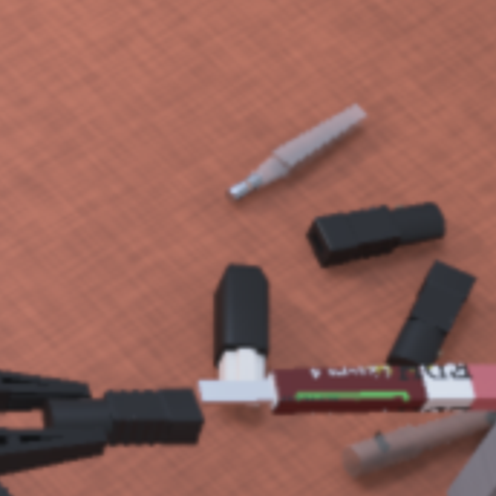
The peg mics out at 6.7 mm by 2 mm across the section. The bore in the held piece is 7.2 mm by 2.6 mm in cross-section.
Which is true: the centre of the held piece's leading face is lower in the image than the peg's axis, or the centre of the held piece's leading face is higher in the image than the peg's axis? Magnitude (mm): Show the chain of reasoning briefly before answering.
Leading end at (195, 416), peg at (199, 393)
Gap along the axis ≈ 2.3 mm
Pushed straight on, it lands at (203, 416)
Its miss has a component of 23.4 px toward the bottom of the picture
Scale that way ≈ 3.68 px/mm
Offset = 23.4 / 3.68 = 6.4 mm
Final answer: Lower, 6.4 mm
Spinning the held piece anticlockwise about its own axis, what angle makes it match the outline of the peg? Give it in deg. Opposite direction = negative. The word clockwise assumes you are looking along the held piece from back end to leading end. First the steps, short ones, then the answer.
Across its leading end, its midline runs from (191, 430) to (199, 403)
Matched to the peg, that would run from (190, 426) to (200, 406)
So it's rolled about 16° anticlockwise
Final answer: -16
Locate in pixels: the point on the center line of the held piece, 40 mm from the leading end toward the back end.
(52, 419)
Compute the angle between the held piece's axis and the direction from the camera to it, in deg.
71°
